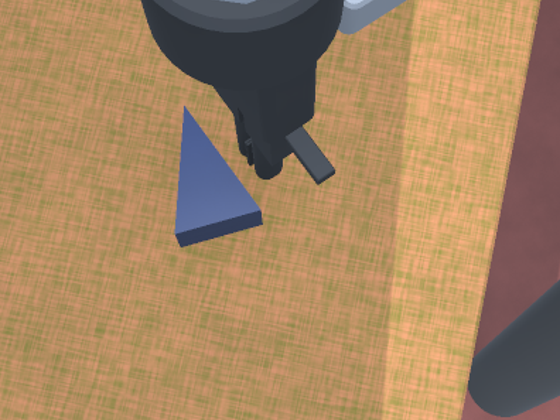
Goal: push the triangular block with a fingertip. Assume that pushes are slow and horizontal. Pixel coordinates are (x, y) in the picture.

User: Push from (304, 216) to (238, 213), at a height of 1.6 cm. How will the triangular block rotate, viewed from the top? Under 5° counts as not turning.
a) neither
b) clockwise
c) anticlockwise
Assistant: b
